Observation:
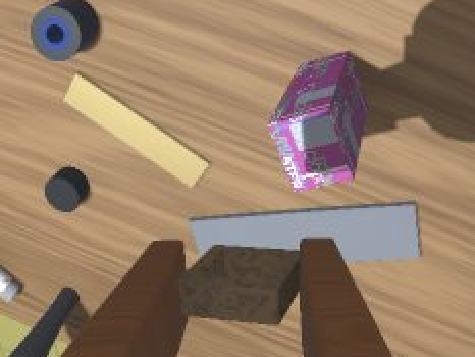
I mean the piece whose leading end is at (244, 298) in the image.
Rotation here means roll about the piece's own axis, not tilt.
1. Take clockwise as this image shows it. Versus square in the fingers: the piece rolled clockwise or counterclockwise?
clockwise
